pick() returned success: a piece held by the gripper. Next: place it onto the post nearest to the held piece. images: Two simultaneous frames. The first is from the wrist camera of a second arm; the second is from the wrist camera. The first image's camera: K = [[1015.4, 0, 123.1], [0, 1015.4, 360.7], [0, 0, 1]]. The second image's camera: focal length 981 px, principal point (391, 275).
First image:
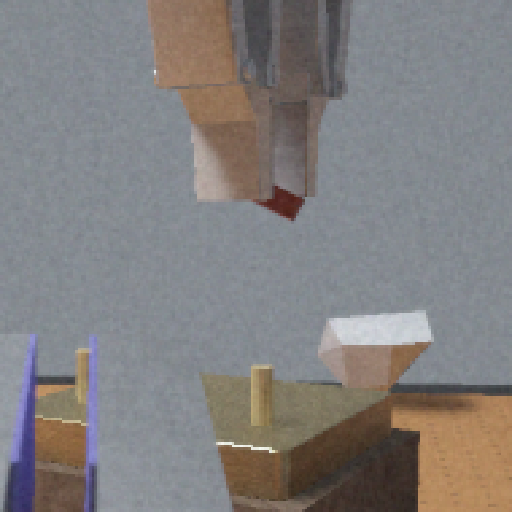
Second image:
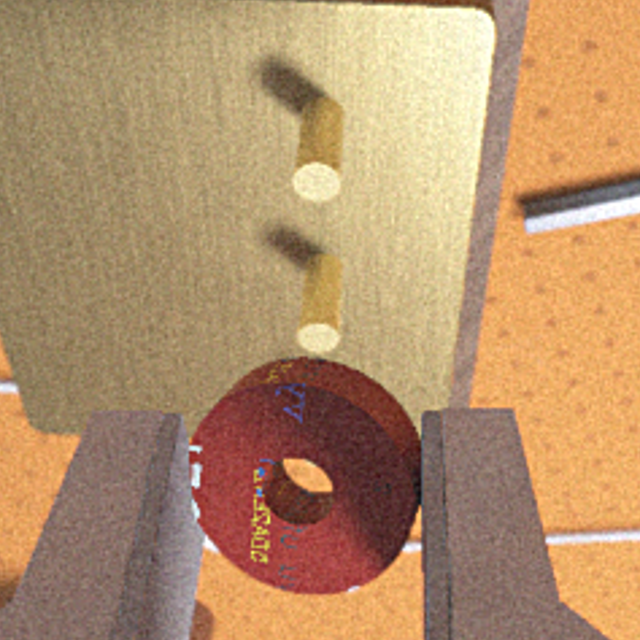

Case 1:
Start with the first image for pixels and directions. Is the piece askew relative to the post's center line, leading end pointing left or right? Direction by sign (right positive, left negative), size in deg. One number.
-27.4
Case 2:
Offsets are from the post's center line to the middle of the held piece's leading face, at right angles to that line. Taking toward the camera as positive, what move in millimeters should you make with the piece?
-2.1 mm
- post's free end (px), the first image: (262, 366)
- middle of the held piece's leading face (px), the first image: (255, 203)
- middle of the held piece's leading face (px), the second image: (316, 460)
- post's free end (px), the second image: (316, 182)
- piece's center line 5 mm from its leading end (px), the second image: (301, 484)
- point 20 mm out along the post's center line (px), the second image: (306, 283)
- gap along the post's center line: 45.4 mm
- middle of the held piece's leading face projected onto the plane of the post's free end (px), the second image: (336, 188)
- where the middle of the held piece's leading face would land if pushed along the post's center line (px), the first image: (255, 368)
